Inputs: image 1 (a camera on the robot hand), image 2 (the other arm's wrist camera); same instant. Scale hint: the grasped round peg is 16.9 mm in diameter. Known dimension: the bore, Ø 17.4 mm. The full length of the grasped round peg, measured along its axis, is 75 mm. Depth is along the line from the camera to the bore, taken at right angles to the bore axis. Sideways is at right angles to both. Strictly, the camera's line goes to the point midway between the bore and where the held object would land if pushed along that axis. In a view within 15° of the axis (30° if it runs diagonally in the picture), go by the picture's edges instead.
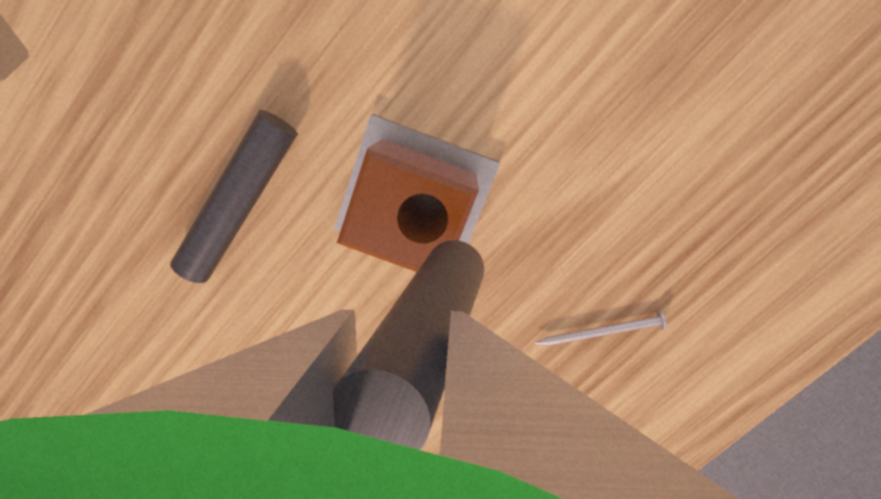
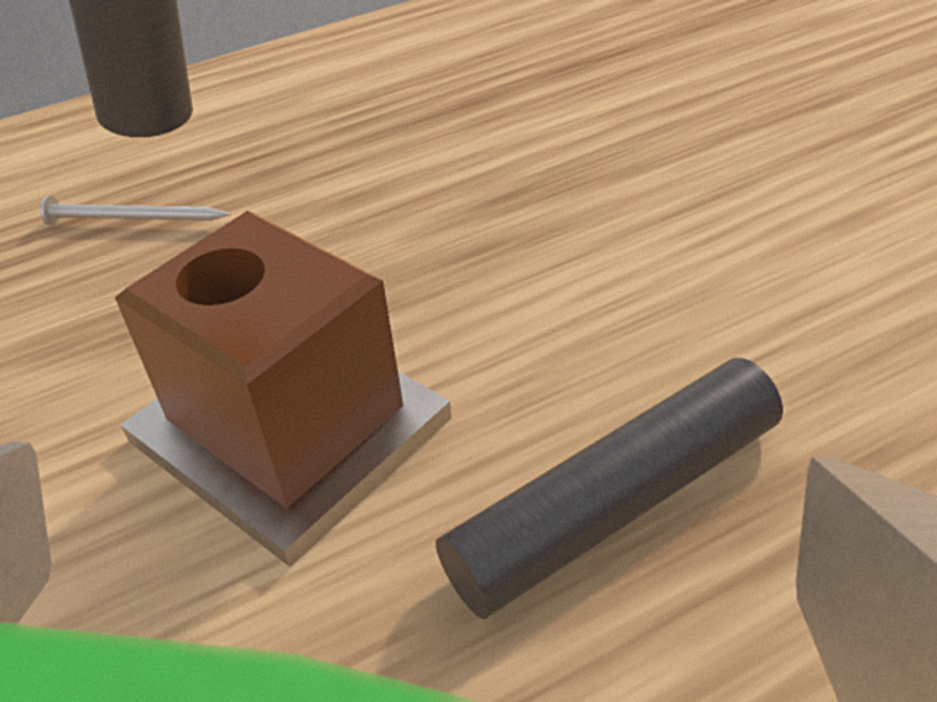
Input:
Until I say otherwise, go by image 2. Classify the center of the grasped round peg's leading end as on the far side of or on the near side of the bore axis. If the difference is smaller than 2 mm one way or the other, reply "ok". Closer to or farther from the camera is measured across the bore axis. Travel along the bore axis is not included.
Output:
far side
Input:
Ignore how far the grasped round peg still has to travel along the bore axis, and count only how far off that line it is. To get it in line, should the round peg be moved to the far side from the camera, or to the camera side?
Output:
To the camera side, 13.1 mm.
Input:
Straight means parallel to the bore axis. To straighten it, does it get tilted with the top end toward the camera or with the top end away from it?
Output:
Top away
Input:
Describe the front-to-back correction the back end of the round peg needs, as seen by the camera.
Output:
Leaning away from the camera
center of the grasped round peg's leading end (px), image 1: (455, 268)
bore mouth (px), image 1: (422, 219)
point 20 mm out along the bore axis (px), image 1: (417, 234)
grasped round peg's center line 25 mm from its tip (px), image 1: (438, 300)
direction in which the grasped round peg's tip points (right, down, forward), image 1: [0.20, -0.29, 0.94]
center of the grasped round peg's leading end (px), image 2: (144, 110)
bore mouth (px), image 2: (220, 275)
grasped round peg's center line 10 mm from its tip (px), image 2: (135, 60)
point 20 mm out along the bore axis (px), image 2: (193, 190)
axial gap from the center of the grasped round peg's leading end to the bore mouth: 30.4 mm
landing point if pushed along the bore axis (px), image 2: (189, 244)
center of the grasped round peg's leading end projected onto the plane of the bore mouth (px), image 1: (456, 240)
